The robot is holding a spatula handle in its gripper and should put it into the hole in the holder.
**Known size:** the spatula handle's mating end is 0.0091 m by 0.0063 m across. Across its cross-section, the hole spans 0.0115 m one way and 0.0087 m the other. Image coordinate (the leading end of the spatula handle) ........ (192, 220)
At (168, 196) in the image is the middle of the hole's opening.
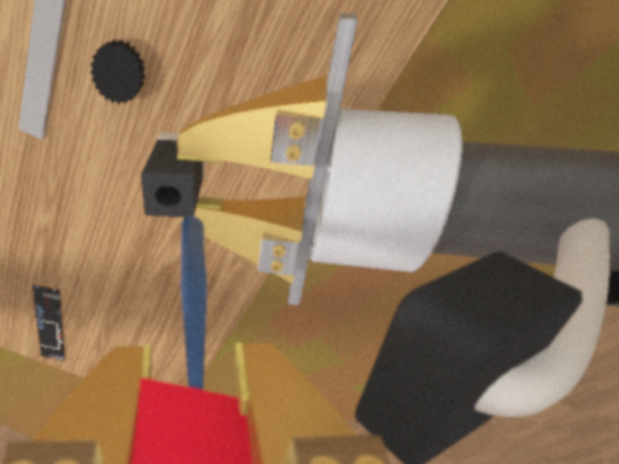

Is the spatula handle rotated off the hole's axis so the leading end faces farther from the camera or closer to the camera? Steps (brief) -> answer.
If it were straight, the spatula handle would be seen about 30° from end-on
It's seen about 28° from end-on
Its tail end leans 30 - 28 = 2° closer to the camera, so its leading end points farther from the camera
Answer: Farther

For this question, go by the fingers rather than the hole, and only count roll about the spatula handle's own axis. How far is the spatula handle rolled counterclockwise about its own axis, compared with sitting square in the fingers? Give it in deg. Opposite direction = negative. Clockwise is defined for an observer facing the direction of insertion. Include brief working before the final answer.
Across its leading end, its midline runs from (186, 218) to (199, 222)
Square in the fingers, that would run from (185, 220) to (199, 220)
So it's rolled about 19° clockwise
Answer: -19

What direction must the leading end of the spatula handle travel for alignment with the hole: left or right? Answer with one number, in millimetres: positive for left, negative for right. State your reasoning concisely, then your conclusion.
Leading end at (192, 220), hole at (168, 196)
Gap along the axis ≈ 17.8 mm
Pushed straight in, it lands at (197, 199)
Its miss has a component of 29.4 px right
Scale that way ≈ 2.36 px/mm
Offset = 29.4 / 2.36 = 12.5 mm
Answer: 12.5

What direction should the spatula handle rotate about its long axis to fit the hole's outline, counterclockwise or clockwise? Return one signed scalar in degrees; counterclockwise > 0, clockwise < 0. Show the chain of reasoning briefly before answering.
Across its leading end, its midline runs from (186, 218) to (199, 222)
Matched to the hole, that would run from (185, 220) to (199, 220)
So it's rolled about 19° clockwise
Answer: 19

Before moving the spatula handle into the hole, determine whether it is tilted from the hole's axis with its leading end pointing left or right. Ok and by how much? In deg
7° left

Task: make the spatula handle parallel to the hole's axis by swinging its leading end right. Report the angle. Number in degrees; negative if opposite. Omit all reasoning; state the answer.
7
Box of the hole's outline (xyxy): [154, 186, 181, 206]
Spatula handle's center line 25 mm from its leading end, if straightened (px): (183, 254)
